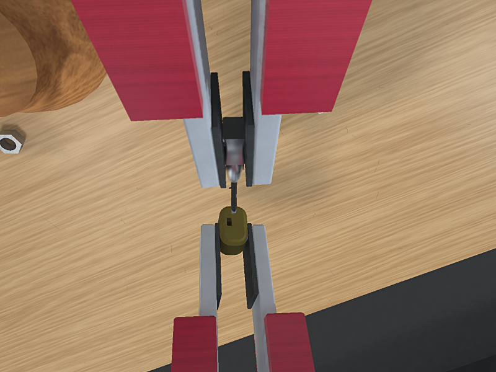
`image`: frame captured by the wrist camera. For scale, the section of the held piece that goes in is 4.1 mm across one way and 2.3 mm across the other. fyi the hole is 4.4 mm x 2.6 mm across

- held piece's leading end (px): (233, 209)
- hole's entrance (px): (229, 221)
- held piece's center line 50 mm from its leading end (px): (234, 145)
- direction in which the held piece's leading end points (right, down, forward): [-0.04, 0.53, 0.84]
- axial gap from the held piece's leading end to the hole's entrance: 11.2 mm
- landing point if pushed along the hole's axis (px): (231, 219)
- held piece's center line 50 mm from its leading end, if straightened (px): (250, 146)
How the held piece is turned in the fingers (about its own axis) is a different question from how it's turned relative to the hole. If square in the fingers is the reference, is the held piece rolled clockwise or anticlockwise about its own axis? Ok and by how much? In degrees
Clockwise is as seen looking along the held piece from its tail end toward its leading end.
Can't tell exactly from this view: somewhere between 10° clockwise and 23° anticlockwise. A closer look or another angle would help.
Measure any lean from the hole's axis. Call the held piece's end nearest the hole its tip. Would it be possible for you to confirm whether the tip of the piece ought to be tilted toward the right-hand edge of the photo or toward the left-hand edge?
It ought to be tilted toward the left-hand edge.
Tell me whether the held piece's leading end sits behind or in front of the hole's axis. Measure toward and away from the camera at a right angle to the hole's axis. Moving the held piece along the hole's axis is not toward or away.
behind
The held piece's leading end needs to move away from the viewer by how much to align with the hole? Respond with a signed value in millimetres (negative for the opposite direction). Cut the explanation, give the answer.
-1.3
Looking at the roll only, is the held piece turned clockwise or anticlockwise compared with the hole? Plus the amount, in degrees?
Can't tell exactly from this view: somewhere between 5° clockwise and 28° anticlockwise. I'd look again from closer, or from another side.
